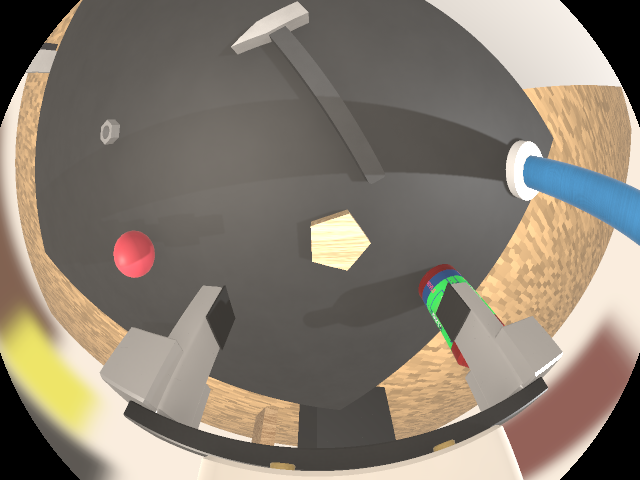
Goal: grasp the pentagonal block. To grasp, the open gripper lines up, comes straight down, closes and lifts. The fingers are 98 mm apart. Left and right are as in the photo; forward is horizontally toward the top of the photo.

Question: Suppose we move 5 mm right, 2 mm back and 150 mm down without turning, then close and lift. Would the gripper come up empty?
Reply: Yes

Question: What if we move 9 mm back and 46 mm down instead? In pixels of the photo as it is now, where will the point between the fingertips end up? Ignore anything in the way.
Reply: (333, 268)

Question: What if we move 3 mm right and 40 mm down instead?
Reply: (340, 260)

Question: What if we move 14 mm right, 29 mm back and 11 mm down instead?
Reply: (360, 330)

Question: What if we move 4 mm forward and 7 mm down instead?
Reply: (340, 289)
